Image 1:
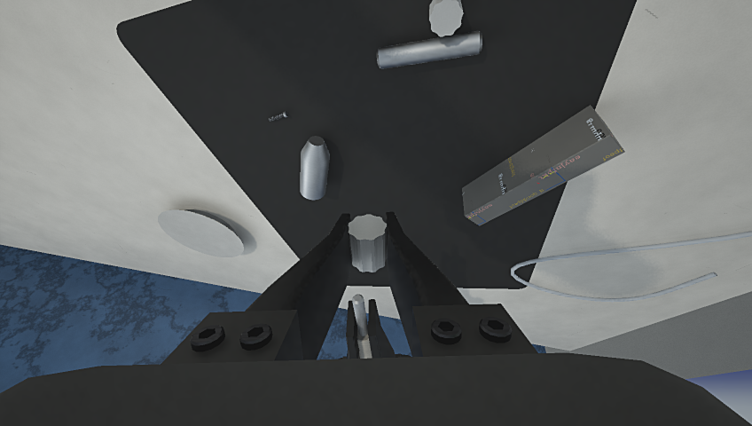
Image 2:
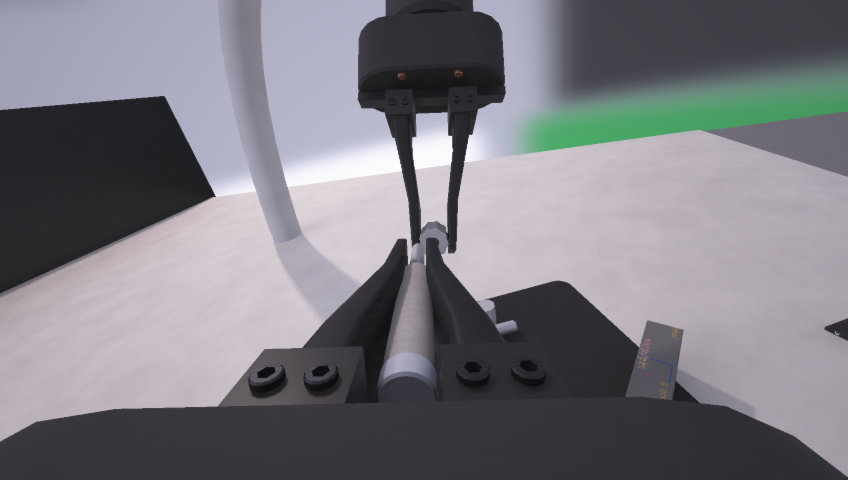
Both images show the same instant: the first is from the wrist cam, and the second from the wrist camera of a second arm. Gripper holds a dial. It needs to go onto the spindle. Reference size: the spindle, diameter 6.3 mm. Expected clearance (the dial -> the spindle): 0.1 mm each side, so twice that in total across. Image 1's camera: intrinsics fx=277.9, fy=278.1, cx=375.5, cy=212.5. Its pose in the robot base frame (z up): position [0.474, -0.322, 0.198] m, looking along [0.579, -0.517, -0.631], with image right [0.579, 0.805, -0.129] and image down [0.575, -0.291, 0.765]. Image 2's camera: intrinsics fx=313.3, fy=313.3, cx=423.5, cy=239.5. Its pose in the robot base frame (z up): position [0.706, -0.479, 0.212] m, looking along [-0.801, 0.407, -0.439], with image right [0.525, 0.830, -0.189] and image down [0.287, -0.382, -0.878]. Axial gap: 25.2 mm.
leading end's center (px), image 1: [369, 259]
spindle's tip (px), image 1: [357, 297]
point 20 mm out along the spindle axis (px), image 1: [353, 274]
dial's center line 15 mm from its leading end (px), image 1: [367, 236]
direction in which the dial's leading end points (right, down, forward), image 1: [0.03, 0.78, 0.63]
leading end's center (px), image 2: [433, 243]
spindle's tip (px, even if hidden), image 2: [418, 248]
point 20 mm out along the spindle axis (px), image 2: [419, 238]
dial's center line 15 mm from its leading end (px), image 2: [434, 236]
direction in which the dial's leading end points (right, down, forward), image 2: [-0.04, 0.27, -0.96]
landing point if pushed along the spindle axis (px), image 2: [434, 257]
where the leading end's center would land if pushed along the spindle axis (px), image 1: [372, 289]
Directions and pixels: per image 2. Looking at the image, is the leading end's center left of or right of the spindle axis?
right
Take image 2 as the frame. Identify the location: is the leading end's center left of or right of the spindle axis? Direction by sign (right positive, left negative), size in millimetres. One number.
+8
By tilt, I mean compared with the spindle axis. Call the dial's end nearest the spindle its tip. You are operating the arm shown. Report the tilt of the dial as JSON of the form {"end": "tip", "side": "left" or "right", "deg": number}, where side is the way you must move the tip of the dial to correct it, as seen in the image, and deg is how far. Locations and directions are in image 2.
{"end": "tip", "side": "right", "deg": 2}
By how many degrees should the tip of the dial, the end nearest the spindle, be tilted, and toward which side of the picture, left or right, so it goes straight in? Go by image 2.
2° to the right
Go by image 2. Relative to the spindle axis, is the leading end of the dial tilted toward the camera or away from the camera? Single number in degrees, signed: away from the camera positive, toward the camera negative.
0
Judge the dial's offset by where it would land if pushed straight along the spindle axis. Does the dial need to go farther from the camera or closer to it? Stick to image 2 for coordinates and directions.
Closer to the camera, by 4 mm.
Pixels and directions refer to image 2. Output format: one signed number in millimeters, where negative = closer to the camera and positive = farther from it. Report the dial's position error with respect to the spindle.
4
